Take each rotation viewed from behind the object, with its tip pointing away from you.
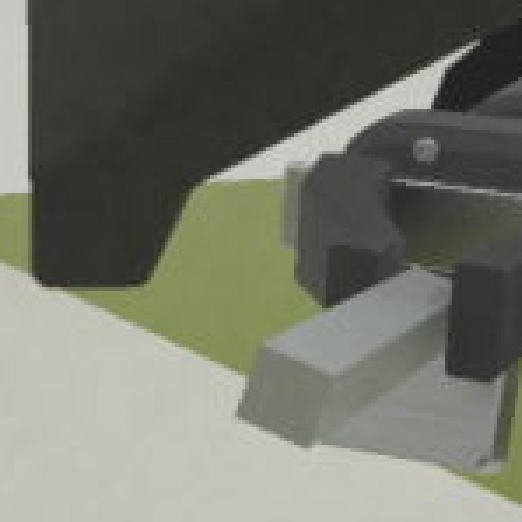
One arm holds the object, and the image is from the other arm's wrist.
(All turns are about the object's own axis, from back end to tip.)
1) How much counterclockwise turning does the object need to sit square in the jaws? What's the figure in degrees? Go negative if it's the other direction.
-14
